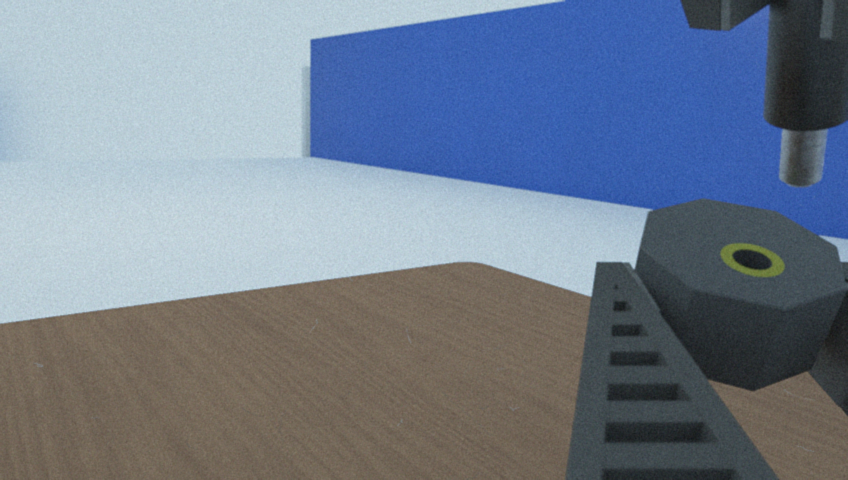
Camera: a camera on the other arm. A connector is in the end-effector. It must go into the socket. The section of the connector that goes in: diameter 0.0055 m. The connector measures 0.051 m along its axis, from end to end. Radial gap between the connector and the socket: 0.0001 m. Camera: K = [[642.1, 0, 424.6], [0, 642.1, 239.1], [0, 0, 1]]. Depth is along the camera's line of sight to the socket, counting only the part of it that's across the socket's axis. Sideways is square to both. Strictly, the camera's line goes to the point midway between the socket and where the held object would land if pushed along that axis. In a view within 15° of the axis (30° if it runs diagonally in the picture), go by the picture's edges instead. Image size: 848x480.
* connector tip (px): (799, 180)
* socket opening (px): (752, 259)
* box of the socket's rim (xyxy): [731, 249, 772, 270]
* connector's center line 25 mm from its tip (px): (815, 13)
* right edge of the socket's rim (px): (772, 265)
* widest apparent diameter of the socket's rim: 41 px
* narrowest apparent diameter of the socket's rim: 19 px
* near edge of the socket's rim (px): (748, 268)
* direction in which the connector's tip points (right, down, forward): [0.24, 0.80, 0.55]
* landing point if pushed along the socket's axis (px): (776, 245)
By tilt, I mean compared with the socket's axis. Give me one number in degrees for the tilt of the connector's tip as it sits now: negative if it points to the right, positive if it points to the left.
-11°
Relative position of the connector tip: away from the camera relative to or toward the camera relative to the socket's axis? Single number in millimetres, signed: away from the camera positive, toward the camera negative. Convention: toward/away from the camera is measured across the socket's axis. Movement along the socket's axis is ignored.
6.2
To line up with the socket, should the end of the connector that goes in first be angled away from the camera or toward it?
toward
